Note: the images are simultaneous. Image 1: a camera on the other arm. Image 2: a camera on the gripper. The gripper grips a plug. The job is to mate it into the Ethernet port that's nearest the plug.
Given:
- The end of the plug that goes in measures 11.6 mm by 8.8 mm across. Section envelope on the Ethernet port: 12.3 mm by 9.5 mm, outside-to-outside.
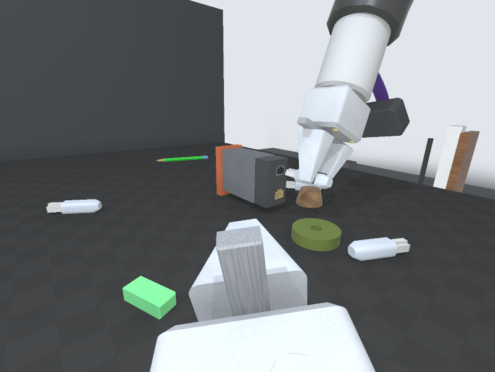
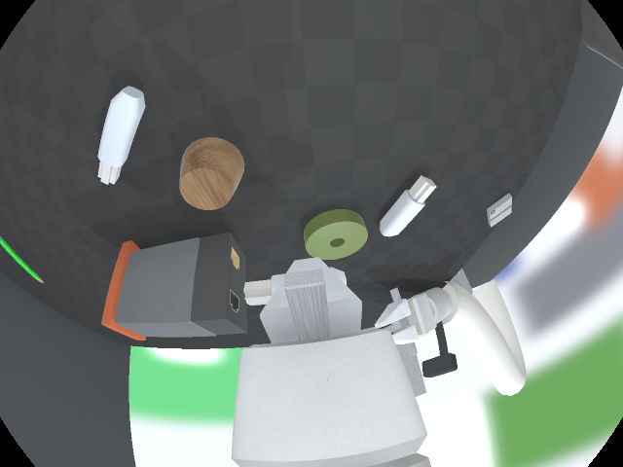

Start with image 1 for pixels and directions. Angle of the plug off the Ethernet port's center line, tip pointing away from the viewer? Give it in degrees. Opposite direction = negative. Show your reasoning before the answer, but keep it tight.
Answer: Tip at (288, 173)
50 mm back along its center line: (327, 182)
If it were straight, that would be at (327, 183)
The difference has a component of 0.7 px toward the viewer
At about 0.53 px/mm, that's 0.7 / 0.53 = 1.3 mm
Its rear end leans asin(1.3 / 50) = 1° that way, so its tip points away from the viewer
=> 1

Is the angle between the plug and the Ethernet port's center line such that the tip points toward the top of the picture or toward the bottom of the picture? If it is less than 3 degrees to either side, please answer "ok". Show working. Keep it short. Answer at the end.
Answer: Tip at (288, 173)
50 mm back along its center line: (327, 182)
If it were straight, that would be at (327, 183)
The difference has a component of 1.2 px toward the top of the picture
At about 1.02 px/mm, that's 1.2 / 1.02 = 1.2 mm
Its rear end leans asin(1.2 / 50) = 1° that way, so its tip points toward the bottom of the picture
=> ok

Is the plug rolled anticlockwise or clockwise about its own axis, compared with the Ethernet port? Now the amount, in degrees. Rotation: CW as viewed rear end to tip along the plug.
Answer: 23 degrees clockwise

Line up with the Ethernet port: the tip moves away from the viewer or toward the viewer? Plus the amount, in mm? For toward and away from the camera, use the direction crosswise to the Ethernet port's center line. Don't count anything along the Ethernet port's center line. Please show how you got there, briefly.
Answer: Image 1: tip at (288, 173), Ethernet port at (280, 171)
Image 2: tip at (247, 294), Ethernet port at (234, 300)
Let g be the gap along the axis, d the offset away from image 1's camera, and s the offset downward in image 1
s ≈ -0.2 mm
In image 1 it looks 9.5 mm out along the axis: 0.76 g + 0.65 d = 9.5
In image 2 it looks 7.4 mm out along the axis: 0.93 g - 0.27 d + 0.24 s = 7.4
Solving: g = 9.1 mm, d = 3.9 mm
=> 3.9 mm toward
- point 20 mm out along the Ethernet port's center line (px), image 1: (294, 174)
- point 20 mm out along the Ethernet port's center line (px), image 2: (268, 296)
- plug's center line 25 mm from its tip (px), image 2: (292, 289)
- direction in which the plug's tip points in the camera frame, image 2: [-0.99, 0.14, -0.02]
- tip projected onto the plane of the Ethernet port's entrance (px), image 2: (231, 296)
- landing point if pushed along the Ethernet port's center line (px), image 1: (282, 171)
